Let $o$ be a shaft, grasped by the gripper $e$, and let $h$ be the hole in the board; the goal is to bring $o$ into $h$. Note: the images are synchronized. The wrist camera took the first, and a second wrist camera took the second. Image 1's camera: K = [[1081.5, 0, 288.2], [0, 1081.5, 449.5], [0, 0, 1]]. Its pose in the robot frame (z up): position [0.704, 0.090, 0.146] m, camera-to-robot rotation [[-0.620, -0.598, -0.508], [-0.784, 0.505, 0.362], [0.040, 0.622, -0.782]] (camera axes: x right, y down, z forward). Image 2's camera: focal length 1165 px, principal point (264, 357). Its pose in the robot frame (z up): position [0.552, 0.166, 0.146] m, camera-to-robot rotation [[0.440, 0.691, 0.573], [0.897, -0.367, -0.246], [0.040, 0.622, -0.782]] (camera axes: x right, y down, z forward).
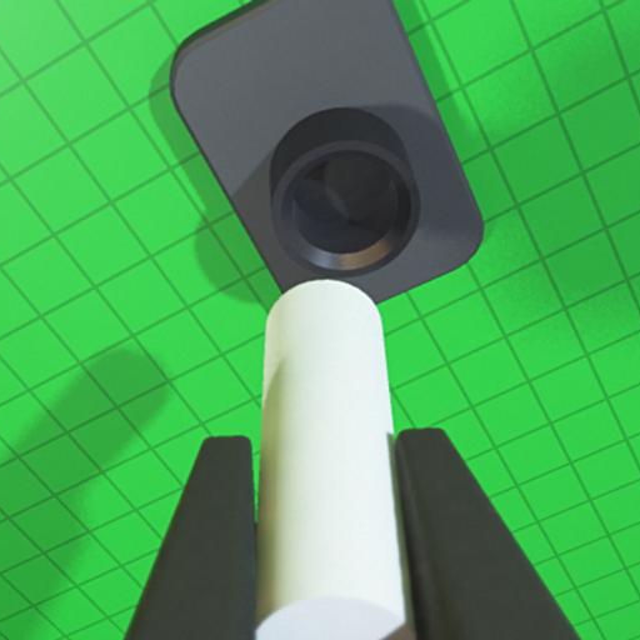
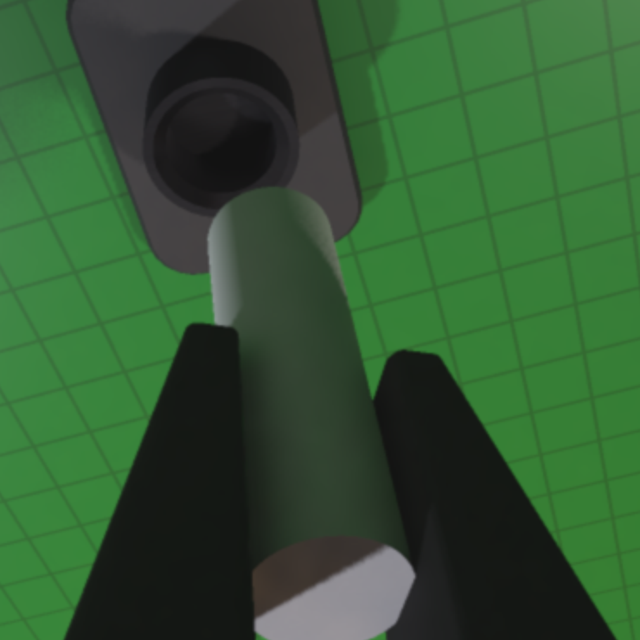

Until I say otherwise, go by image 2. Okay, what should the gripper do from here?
Tilt the shaft's back end 3° left, pivoting on its tip. Move the shaft 6.3 mm left and 2.4 mm to the far side. Then slide it straight in.
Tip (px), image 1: (323, 331)
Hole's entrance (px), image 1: (346, 212)
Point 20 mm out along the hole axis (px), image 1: (356, 272)
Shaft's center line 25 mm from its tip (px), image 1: (327, 437)
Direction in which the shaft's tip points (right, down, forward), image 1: [0.01, -0.62, 0.78]
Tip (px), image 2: (269, 240)
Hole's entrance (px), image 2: (221, 150)
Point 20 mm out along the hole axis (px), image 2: (223, 218)
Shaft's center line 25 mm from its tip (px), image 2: (289, 357)
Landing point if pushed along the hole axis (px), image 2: (261, 135)
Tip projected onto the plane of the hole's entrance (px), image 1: (311, 233)
